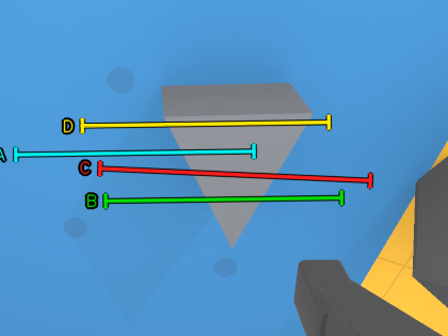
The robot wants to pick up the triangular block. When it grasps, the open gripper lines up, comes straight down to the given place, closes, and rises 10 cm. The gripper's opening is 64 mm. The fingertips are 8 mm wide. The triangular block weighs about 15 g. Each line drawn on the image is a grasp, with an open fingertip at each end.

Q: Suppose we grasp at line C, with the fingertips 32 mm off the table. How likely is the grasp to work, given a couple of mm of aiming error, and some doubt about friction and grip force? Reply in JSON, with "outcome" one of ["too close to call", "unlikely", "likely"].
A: {"outcome": "unlikely"}
